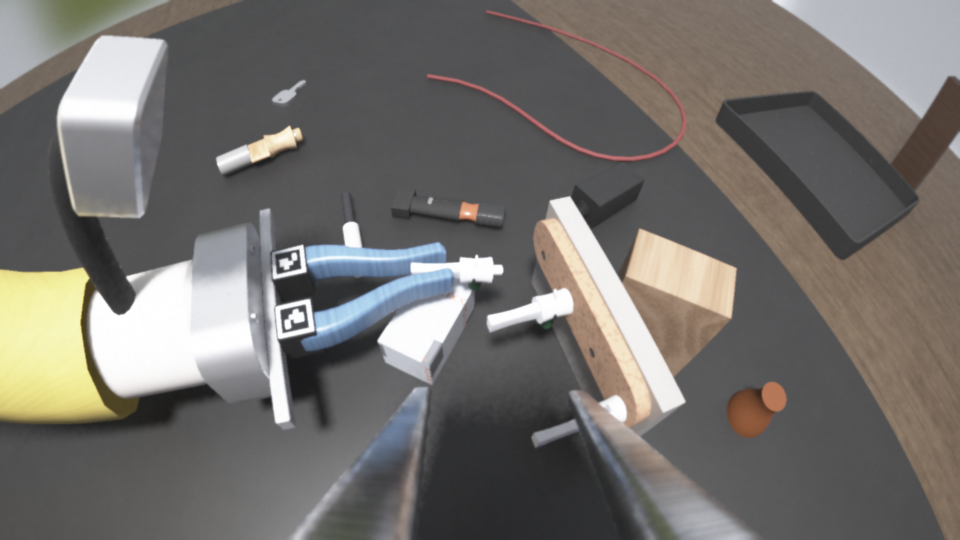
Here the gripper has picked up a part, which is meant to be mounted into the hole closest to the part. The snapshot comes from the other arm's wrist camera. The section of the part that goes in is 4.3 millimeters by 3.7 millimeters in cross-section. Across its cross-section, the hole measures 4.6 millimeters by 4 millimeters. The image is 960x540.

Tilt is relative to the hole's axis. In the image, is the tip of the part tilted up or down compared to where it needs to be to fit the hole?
down
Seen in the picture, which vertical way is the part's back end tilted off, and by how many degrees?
Up, 14°
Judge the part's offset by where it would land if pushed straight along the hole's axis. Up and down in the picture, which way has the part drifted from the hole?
Down
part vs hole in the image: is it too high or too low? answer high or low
low
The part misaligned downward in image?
Yes
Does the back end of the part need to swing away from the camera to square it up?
No
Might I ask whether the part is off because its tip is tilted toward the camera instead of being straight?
Yes
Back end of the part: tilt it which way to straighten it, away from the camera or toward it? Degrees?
Toward the camera, 9°
